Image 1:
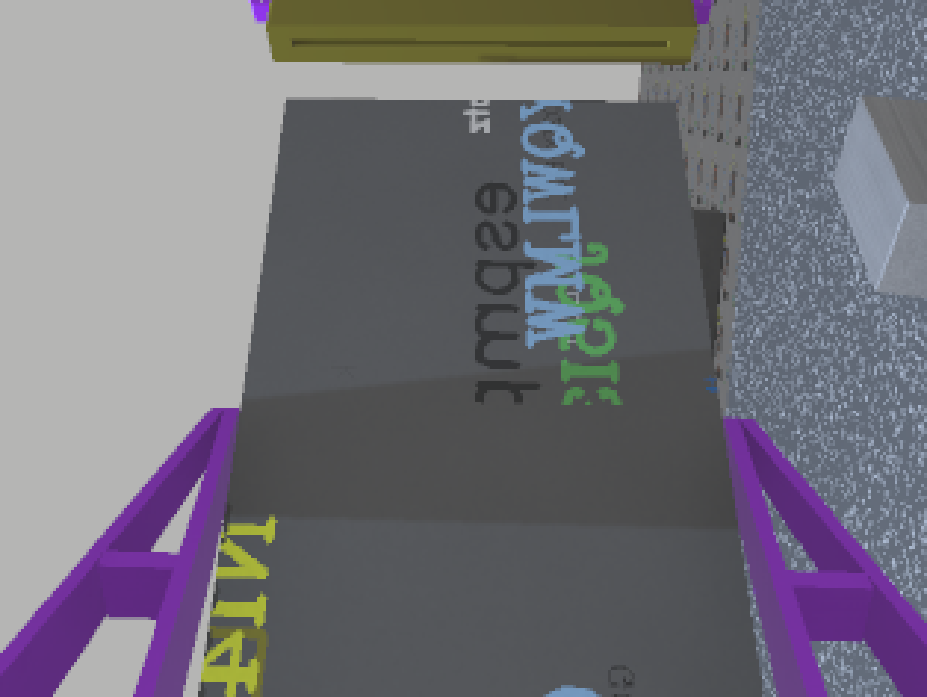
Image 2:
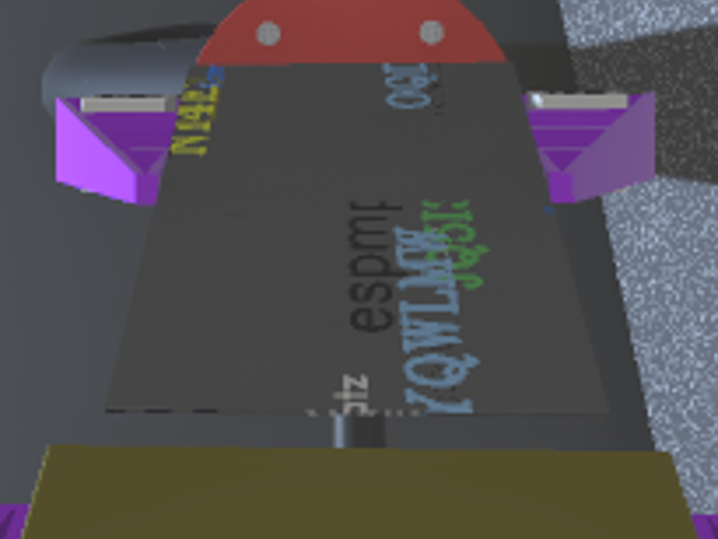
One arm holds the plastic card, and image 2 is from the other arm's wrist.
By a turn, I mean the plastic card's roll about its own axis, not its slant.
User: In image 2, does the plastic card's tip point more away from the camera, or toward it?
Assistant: Toward
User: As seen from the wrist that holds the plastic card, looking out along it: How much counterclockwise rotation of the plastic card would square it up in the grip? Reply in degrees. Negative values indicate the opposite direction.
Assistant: 0
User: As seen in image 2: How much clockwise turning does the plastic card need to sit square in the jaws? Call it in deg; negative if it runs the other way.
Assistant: 0
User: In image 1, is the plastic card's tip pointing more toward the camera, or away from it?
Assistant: Away
